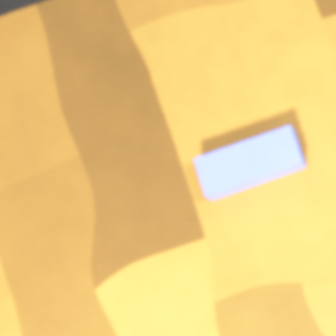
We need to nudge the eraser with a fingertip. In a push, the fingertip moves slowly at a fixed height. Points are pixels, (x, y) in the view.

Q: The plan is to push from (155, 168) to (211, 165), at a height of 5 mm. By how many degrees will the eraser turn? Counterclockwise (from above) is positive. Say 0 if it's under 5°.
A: 0
